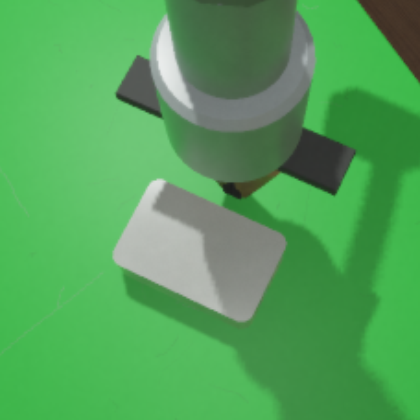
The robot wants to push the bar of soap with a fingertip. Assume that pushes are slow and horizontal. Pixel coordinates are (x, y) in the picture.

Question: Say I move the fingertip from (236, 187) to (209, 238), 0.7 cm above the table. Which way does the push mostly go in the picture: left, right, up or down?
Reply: down

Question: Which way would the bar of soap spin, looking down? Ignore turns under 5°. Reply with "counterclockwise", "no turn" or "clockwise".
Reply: no turn
